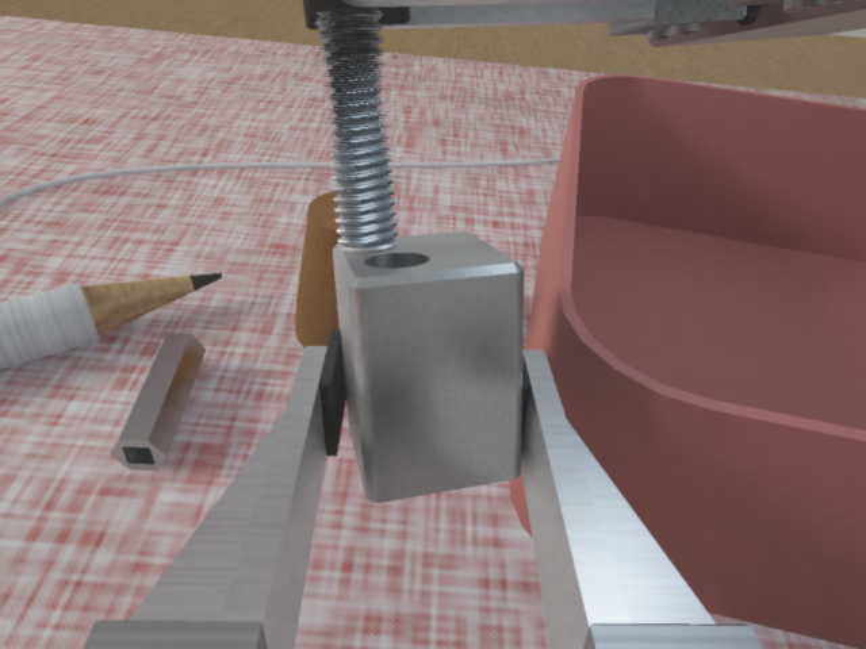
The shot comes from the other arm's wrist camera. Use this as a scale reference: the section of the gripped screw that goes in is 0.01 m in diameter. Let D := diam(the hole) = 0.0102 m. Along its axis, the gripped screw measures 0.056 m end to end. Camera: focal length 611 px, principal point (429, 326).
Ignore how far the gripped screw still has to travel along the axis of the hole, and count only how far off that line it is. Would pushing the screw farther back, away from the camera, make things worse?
Yes

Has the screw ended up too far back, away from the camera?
Yes

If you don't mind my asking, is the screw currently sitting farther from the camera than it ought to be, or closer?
farther

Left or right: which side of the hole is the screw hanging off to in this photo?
left
